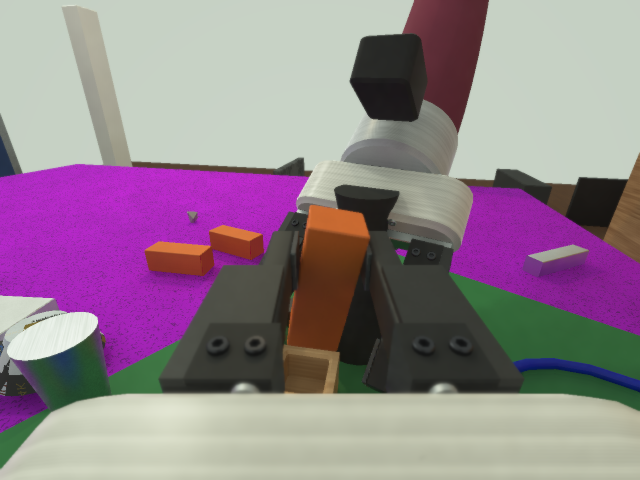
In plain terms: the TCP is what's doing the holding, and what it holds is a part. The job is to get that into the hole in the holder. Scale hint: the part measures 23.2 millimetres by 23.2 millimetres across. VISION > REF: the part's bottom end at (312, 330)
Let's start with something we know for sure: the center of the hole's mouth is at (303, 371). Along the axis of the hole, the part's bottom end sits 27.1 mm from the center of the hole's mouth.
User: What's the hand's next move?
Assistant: Swing the part's back end 10° left and 5° away from the camera, pivoting on its tip. Turn it 10° clockwise, as seen from its back end. Move the part 4.8 mm left and 0.8 mm away from the camera. Then slide it straight in.
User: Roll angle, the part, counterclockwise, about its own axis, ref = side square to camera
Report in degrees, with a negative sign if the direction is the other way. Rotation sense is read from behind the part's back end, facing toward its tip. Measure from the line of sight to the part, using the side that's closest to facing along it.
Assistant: 8
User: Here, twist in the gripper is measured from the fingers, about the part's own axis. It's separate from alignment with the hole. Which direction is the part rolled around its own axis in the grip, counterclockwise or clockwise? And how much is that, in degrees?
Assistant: 0°
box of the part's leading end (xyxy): [287, 312, 335, 351]
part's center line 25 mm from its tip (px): (321, 289)
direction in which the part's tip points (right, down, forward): [-0.18, 0.87, 0.46]
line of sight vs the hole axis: 43°
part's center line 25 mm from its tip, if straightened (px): (312, 286)
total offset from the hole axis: 4.8 mm
